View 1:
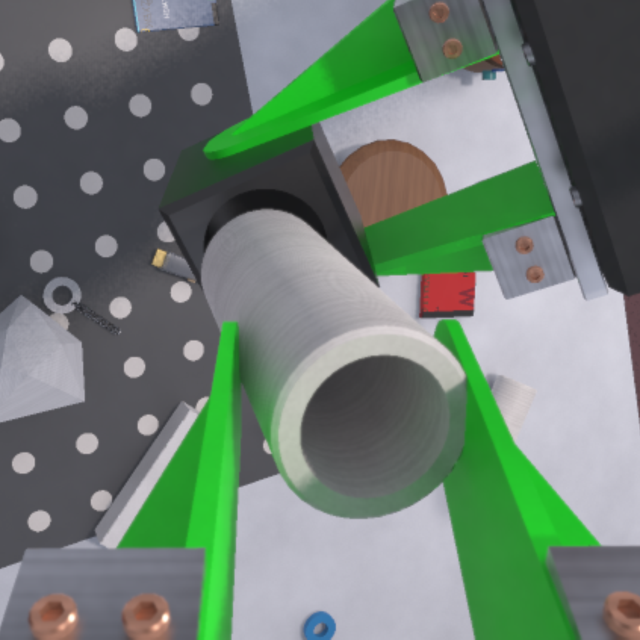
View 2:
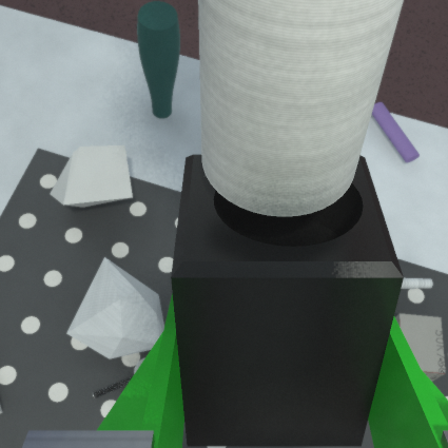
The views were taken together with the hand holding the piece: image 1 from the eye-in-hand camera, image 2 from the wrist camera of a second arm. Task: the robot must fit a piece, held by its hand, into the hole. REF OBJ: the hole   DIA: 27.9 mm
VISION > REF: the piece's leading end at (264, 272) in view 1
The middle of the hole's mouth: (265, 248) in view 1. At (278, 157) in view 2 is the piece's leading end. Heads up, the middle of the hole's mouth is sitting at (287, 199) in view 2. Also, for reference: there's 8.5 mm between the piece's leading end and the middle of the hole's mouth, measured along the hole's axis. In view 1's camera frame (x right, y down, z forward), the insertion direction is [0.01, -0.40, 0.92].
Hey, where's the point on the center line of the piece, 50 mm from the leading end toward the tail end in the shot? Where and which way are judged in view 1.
(323, 354)

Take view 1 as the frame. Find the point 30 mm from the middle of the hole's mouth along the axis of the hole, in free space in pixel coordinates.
(263, 305)

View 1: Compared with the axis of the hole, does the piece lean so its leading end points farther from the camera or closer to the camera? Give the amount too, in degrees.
farther, 8°

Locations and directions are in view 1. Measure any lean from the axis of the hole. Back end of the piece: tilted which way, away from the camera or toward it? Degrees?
Toward the camera, 8°

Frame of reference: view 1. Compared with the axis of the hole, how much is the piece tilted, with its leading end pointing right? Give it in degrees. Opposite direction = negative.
-11

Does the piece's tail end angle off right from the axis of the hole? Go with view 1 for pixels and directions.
yes

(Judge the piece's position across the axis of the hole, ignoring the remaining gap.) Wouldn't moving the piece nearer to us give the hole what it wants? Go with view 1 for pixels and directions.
Yes

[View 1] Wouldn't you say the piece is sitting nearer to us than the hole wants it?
No

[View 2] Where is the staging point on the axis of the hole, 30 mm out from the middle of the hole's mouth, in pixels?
(299, 40)

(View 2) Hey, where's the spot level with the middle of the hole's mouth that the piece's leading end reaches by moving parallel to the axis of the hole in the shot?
(276, 196)

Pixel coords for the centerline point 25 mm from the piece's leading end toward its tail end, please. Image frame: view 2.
(294, 34)

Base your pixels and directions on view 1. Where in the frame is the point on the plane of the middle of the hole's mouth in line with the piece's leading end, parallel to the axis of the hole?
(265, 257)
